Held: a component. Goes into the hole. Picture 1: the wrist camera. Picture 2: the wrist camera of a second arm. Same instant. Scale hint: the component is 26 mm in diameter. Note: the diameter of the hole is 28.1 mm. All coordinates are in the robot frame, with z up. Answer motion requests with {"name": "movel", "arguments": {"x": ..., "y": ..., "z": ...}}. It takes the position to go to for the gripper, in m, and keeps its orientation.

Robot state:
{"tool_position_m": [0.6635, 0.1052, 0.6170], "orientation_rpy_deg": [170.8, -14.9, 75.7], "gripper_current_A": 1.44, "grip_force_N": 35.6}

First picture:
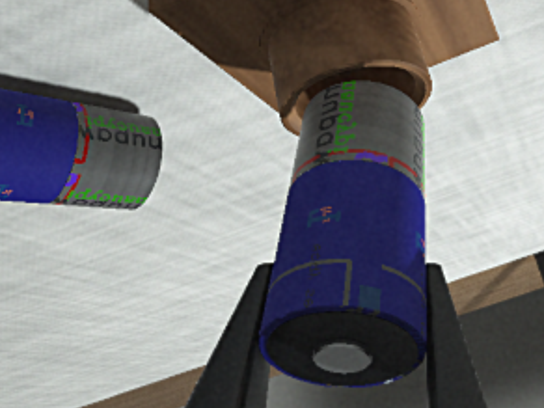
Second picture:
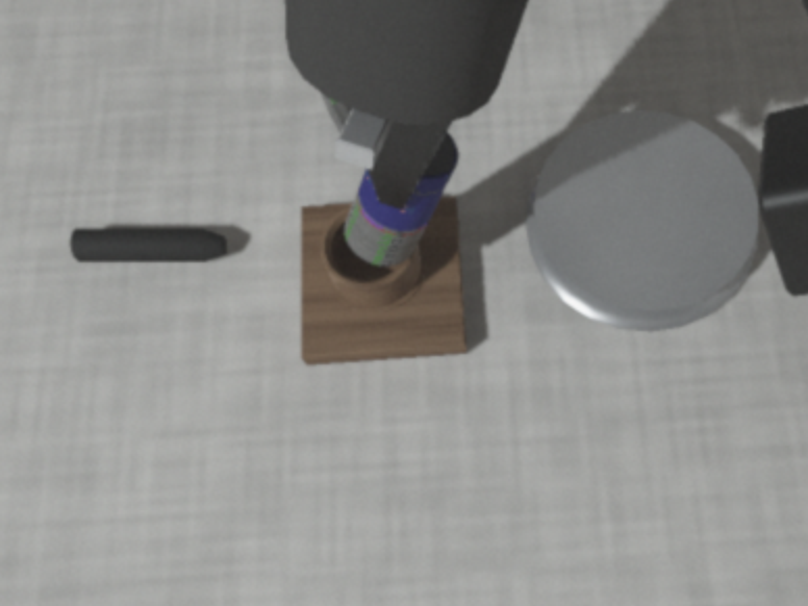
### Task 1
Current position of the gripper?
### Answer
[0.6635, 0.1052, 0.6170]
